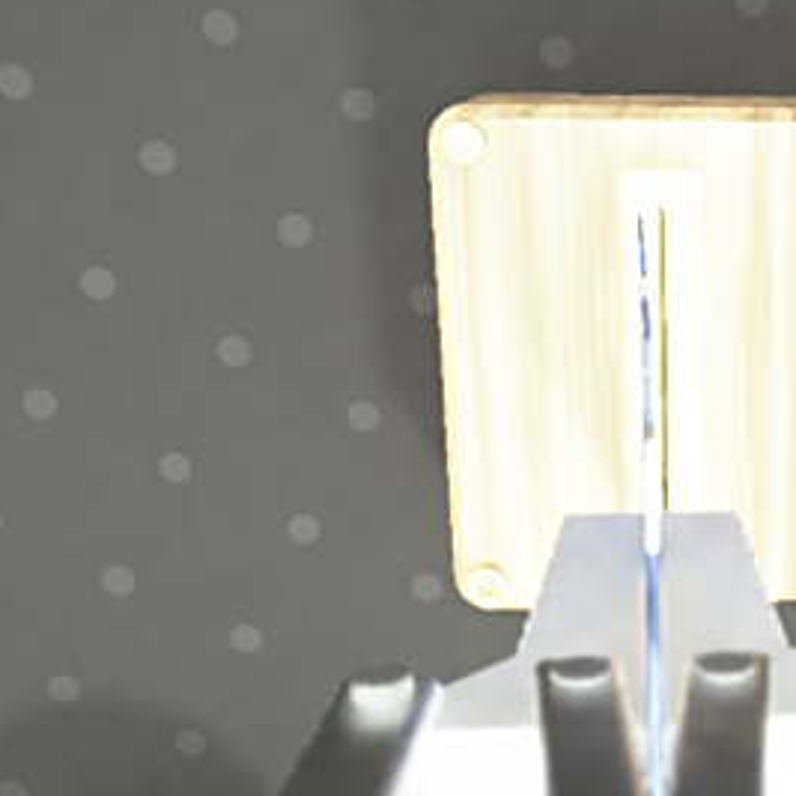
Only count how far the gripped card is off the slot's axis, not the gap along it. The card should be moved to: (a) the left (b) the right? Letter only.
b
